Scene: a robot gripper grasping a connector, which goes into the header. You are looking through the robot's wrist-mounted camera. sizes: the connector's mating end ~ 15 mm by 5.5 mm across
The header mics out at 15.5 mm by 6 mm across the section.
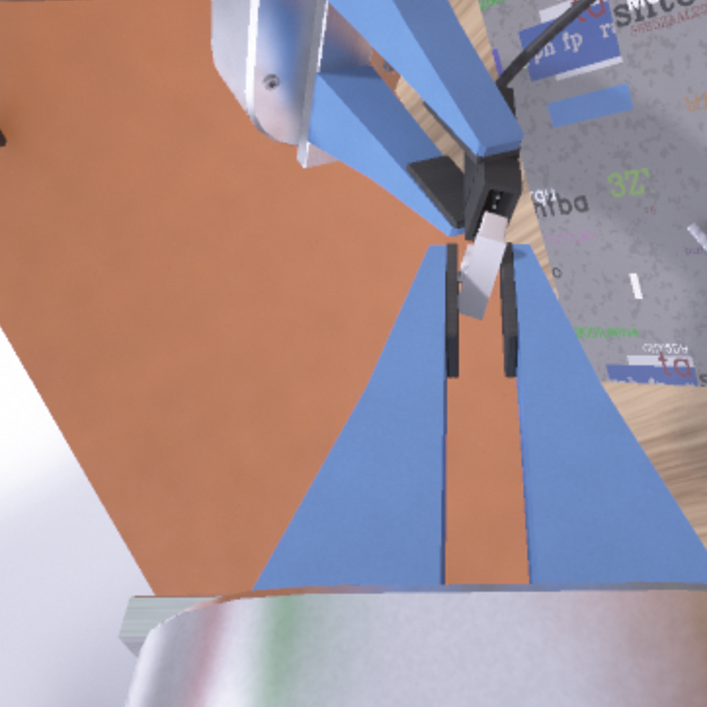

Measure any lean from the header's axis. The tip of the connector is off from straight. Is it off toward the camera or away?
away
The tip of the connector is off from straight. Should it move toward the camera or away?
toward
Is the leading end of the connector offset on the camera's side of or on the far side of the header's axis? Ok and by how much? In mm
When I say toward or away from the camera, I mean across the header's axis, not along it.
0 mm
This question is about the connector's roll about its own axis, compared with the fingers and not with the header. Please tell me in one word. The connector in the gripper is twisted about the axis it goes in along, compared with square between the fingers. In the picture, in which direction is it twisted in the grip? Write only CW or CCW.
CW
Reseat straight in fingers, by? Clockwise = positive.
-17°
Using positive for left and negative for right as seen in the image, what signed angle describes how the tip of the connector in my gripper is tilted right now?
-4°
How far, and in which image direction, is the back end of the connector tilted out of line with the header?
4° to the left
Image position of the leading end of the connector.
(487, 245)
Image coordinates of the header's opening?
(492, 215)
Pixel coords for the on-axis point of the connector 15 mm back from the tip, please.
(482, 264)
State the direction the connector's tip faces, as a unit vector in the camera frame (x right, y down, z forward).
[0.10, -0.29, 0.95]
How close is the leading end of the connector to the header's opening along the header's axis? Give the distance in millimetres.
11 mm
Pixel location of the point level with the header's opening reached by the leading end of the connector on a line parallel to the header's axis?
(486, 214)
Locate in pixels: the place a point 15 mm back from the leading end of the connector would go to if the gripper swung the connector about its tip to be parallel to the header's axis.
(489, 294)
